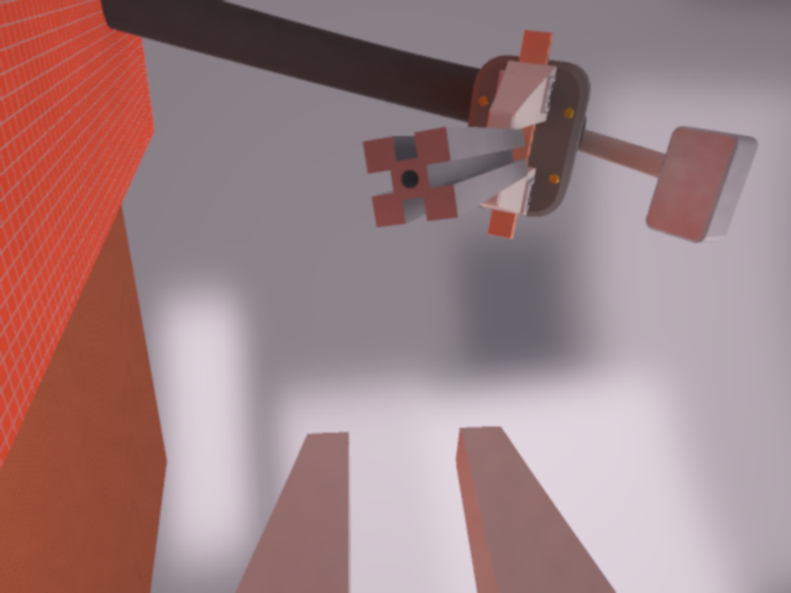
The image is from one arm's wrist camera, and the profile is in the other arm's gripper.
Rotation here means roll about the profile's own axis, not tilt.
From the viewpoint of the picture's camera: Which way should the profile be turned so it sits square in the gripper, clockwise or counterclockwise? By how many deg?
17.8° clockwise
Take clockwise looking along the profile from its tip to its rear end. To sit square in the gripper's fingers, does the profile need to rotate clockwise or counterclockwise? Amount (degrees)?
17.8° clockwise
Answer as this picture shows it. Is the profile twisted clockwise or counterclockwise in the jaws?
counterclockwise
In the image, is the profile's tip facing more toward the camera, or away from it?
toward
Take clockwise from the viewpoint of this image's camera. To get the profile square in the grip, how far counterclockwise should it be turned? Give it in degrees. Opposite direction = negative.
-17.8
